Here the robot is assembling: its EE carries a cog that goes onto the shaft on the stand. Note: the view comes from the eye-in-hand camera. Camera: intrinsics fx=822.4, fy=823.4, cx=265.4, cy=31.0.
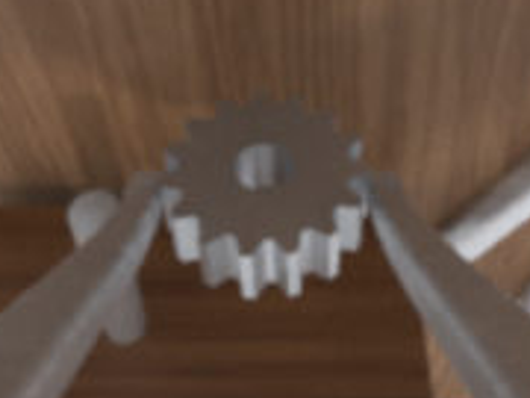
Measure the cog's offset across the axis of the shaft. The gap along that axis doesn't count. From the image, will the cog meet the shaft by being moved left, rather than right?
Yes

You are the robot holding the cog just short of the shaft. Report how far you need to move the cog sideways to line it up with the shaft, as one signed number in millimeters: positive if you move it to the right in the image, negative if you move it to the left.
-28.0 mm

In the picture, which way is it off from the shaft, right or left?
right

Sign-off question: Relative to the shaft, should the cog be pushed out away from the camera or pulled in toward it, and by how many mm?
Out away from the camera, 6.5 mm

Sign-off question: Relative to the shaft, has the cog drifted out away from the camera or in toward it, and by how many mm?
In toward the camera, 6.5 mm

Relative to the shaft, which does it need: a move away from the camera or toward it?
away

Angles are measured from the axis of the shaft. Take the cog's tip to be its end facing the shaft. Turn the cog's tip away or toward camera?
away

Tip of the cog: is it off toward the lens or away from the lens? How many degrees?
Toward the lens, 5°

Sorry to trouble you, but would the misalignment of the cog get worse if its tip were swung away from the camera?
No
